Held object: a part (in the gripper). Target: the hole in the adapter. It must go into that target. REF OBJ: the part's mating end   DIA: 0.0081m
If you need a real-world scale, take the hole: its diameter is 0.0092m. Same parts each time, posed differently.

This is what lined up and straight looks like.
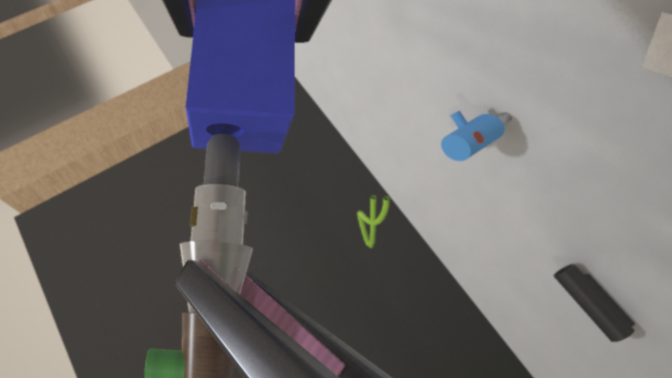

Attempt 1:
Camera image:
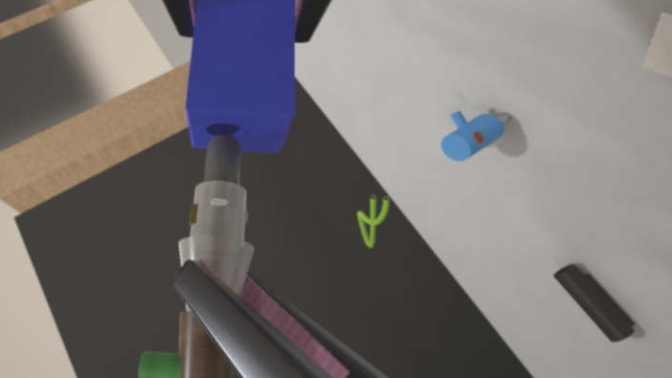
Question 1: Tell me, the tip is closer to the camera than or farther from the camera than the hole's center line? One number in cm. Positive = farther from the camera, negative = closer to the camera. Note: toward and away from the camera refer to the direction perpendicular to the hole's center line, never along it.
+0.01
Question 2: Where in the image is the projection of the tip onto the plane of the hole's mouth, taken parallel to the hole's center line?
[225, 131]
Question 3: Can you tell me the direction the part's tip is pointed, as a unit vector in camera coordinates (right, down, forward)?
[0.06, -0.87, 0.49]

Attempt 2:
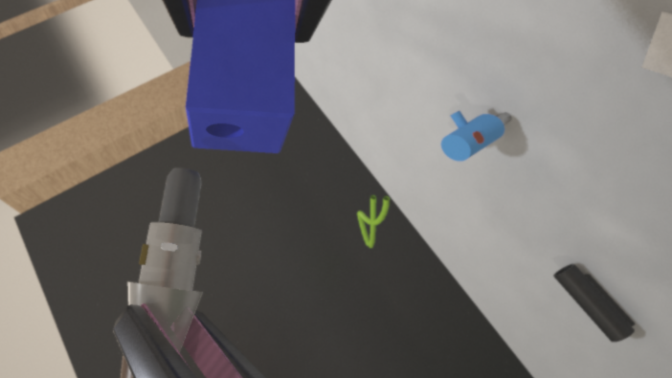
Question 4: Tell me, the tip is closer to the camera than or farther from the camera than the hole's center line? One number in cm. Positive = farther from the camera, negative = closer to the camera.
0.00
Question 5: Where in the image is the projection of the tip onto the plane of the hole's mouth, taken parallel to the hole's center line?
[190, 127]
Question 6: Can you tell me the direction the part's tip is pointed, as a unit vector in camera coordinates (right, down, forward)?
[0.13, -0.93, 0.34]

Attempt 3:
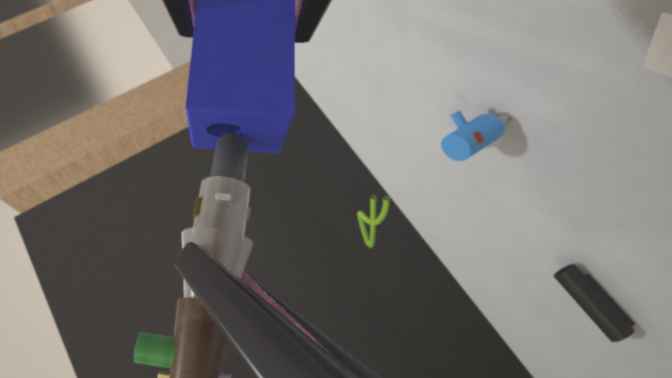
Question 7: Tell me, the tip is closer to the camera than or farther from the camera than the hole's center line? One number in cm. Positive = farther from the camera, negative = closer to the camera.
+0.36
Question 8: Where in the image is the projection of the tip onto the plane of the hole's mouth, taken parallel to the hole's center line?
[233, 136]
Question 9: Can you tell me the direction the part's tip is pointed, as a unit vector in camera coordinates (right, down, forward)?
[0.14, -0.86, 0.49]

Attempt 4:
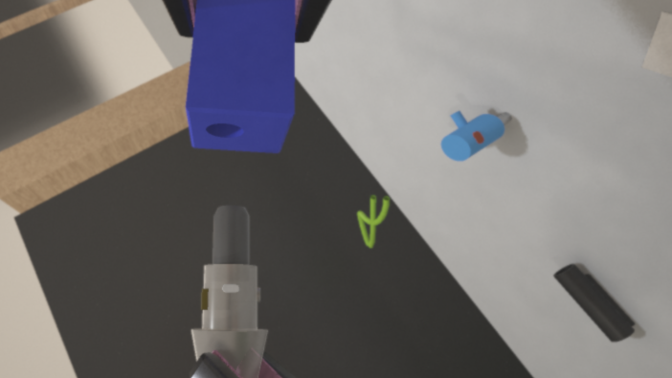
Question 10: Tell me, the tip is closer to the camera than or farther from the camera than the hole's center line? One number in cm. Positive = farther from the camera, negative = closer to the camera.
+0.10
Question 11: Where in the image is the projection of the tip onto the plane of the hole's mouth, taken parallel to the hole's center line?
[236, 133]
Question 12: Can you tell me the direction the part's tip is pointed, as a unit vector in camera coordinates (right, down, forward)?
[0.01, -0.93, 0.37]

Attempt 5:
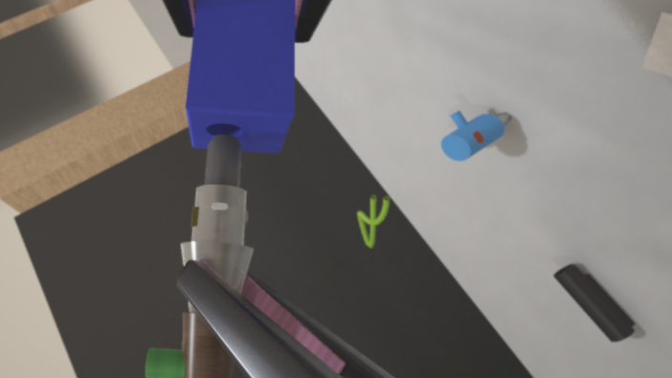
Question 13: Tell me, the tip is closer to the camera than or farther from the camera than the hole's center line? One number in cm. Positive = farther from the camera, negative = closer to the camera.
+0.03
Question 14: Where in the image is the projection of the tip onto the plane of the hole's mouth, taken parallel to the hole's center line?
[226, 131]
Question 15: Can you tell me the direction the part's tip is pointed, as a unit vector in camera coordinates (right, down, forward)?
[0.06, -0.93, 0.37]
